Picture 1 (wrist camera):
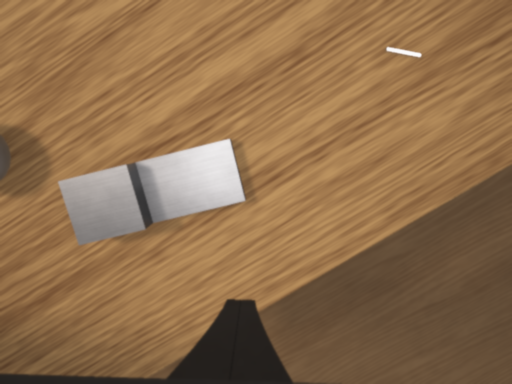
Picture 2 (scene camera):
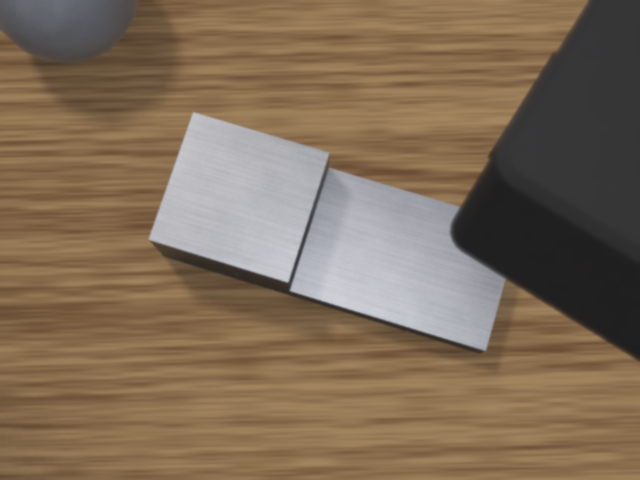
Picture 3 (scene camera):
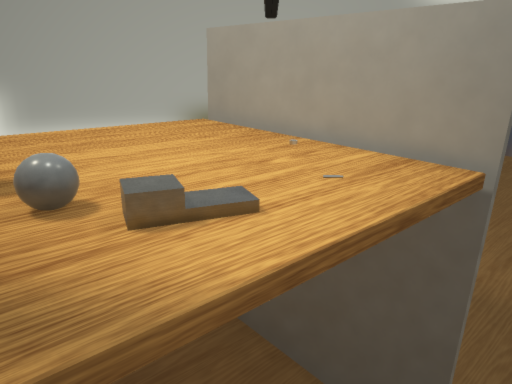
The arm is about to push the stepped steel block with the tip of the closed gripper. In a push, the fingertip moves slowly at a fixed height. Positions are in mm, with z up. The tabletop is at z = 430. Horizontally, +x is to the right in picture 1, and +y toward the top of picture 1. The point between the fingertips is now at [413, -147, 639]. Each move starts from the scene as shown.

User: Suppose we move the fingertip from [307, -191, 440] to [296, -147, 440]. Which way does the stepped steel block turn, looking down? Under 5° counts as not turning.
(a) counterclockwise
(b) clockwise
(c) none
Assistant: b

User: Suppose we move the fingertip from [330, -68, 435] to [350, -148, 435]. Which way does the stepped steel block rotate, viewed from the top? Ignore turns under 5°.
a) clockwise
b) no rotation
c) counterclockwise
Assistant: a
